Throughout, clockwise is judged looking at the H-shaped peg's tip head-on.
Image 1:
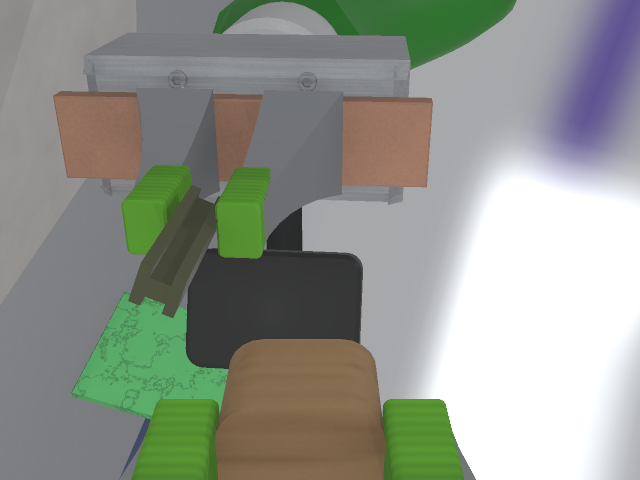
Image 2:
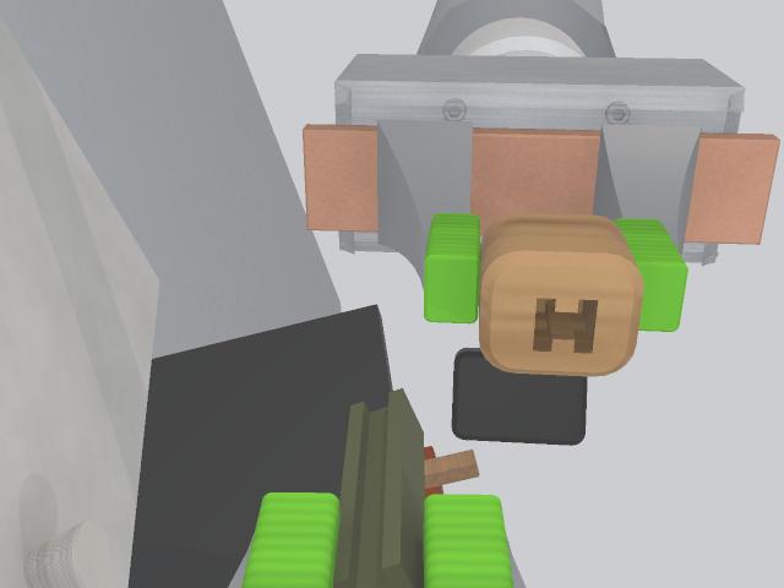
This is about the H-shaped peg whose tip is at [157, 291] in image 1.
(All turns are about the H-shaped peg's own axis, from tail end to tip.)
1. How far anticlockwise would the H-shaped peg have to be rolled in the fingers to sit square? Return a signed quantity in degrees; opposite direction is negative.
22
